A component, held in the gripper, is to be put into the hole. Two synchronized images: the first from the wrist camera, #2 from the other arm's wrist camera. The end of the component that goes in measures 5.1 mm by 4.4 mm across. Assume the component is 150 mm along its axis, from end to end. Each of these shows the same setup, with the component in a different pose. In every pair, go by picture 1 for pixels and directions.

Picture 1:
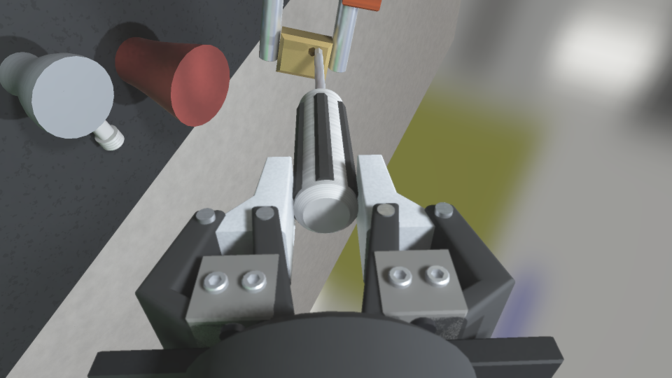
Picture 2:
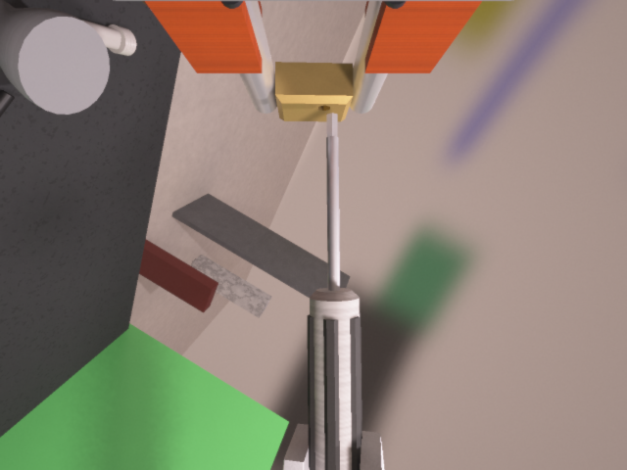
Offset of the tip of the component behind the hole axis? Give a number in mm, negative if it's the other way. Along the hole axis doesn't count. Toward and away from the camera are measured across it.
-1.4
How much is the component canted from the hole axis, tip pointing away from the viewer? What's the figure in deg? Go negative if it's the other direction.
0
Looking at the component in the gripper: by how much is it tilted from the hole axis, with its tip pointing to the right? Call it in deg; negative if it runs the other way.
0
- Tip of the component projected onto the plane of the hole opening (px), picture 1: (318, 49)

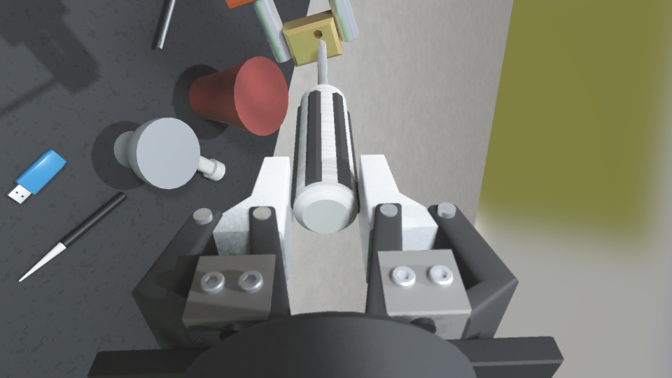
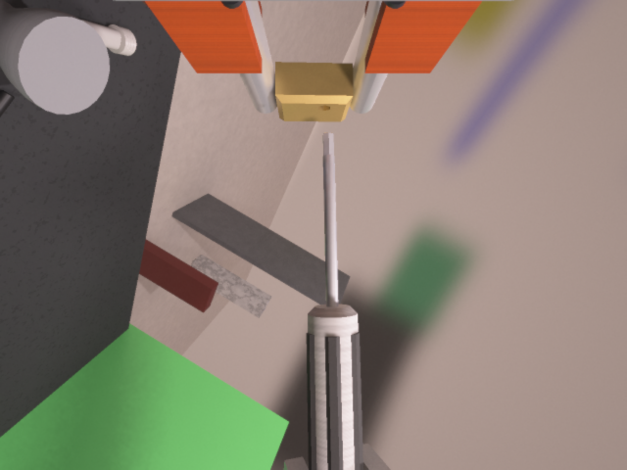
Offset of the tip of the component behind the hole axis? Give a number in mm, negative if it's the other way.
1.4
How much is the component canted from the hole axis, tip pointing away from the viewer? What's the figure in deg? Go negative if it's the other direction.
3
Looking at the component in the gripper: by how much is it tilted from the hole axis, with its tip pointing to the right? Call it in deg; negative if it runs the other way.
0
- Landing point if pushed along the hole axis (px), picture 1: (321, 36)

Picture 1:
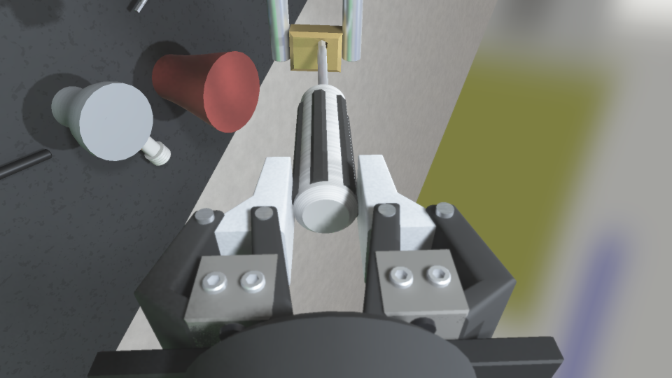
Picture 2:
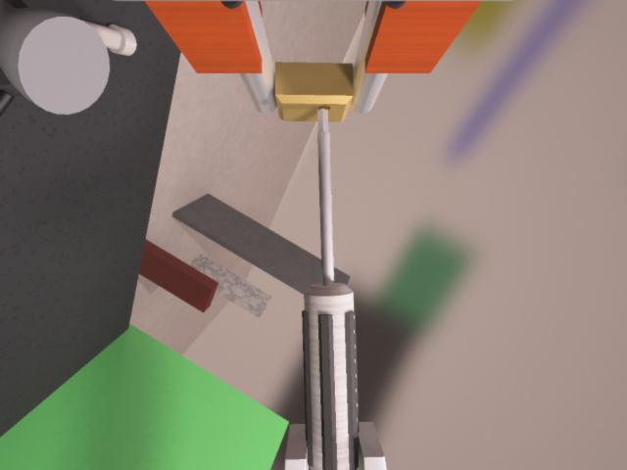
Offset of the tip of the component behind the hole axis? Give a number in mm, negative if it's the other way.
-1.3
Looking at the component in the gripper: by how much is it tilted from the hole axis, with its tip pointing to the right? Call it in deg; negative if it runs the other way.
-2
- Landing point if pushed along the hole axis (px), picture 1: (321, 42)
